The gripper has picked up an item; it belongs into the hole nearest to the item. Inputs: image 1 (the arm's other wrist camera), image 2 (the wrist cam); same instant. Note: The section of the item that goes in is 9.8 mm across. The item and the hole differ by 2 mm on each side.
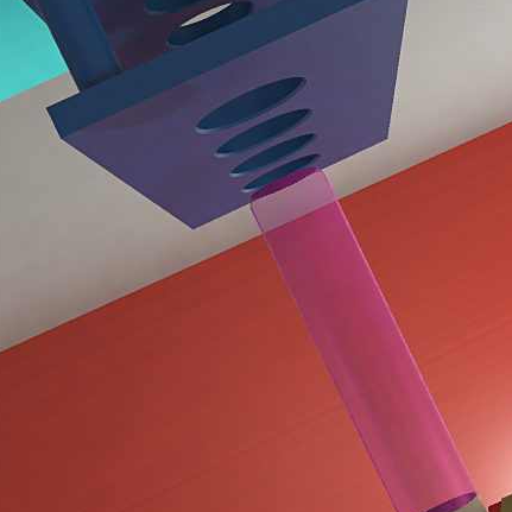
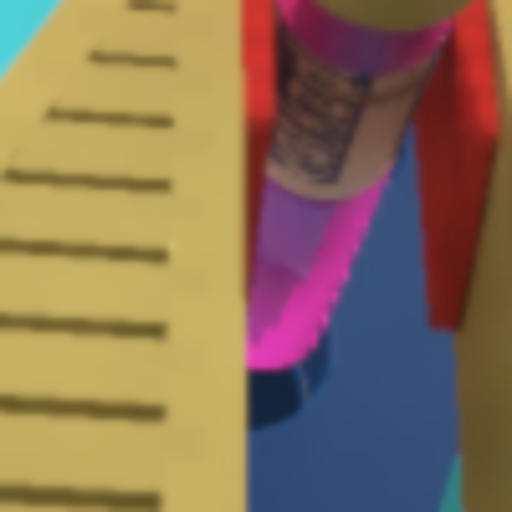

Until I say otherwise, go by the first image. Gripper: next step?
It's lined up and straight, so slide it straight in.
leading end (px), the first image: (283, 182)
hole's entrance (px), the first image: (251, 105)
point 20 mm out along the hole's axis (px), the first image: (324, 257)
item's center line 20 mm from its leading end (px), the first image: (356, 334)
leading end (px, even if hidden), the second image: (263, 306)
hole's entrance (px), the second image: (245, 338)
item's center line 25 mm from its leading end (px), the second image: (295, 208)
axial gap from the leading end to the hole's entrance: 9.9 mm
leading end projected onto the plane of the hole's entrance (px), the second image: (252, 338)
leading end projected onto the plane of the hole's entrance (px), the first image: (247, 107)
